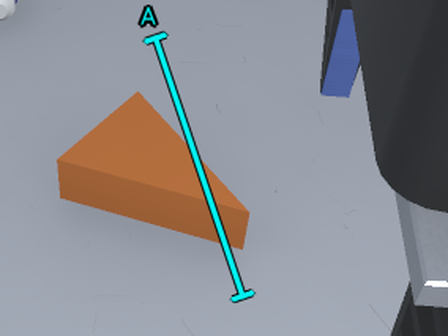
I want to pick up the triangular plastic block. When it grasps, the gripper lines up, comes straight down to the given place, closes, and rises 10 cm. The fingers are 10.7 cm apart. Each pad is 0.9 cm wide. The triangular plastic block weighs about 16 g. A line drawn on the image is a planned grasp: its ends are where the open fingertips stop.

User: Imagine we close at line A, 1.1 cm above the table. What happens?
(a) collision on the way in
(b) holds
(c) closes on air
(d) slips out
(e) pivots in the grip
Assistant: b
